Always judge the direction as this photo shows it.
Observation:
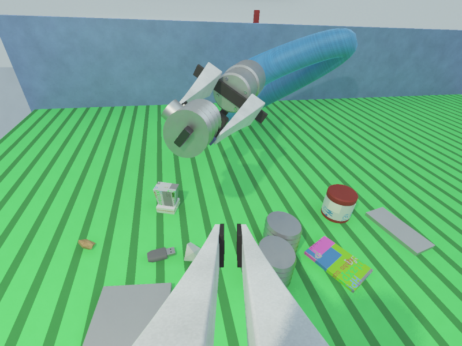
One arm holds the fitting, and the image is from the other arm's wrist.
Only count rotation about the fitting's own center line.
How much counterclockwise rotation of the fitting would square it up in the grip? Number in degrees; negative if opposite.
8.4
